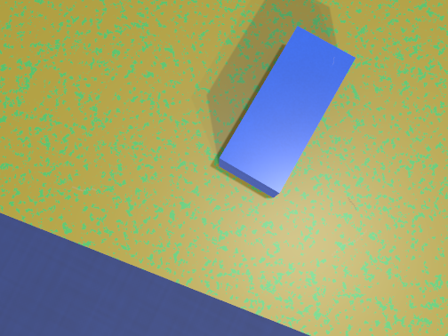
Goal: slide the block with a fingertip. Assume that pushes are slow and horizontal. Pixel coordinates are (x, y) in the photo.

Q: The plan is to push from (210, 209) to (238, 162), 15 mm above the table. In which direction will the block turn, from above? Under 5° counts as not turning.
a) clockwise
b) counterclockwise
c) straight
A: c
